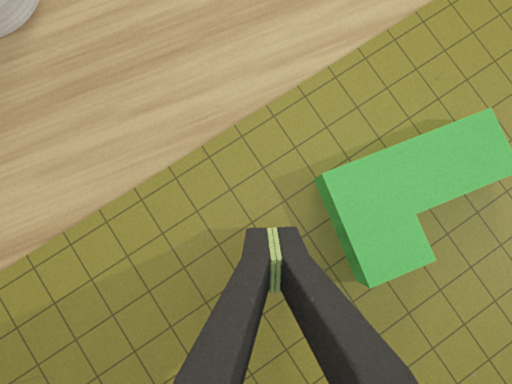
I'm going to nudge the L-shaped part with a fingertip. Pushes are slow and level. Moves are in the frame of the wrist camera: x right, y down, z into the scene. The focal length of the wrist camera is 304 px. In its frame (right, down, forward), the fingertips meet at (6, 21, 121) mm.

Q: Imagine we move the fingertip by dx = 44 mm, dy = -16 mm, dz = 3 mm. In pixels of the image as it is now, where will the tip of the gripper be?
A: (378, 203)

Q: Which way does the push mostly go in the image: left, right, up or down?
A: right

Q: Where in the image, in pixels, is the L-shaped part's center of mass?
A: (407, 189)

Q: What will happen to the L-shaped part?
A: It slides along with almost no turn.

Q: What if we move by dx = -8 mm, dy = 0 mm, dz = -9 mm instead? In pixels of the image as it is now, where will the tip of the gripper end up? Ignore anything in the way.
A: (251, 248)
